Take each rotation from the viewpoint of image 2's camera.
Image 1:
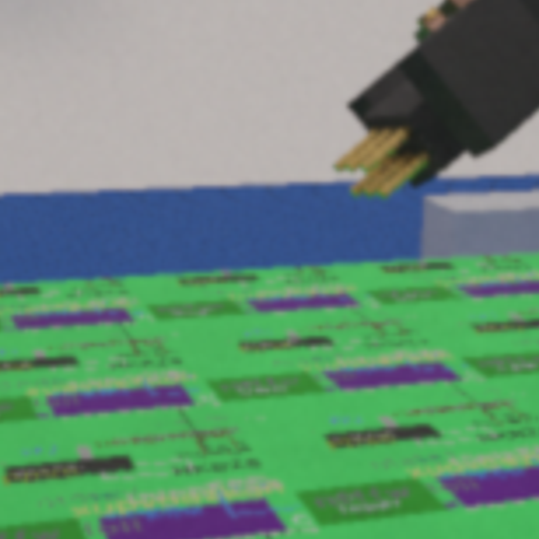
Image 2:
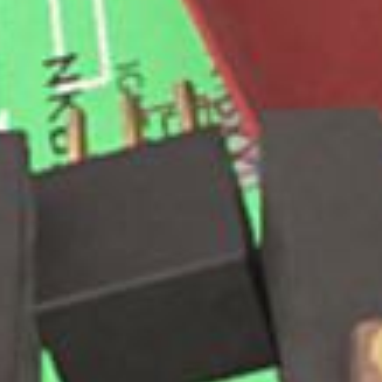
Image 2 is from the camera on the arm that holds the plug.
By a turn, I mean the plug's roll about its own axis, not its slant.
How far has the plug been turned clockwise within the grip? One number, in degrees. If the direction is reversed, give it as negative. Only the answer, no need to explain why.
-13

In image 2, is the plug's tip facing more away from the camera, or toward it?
away
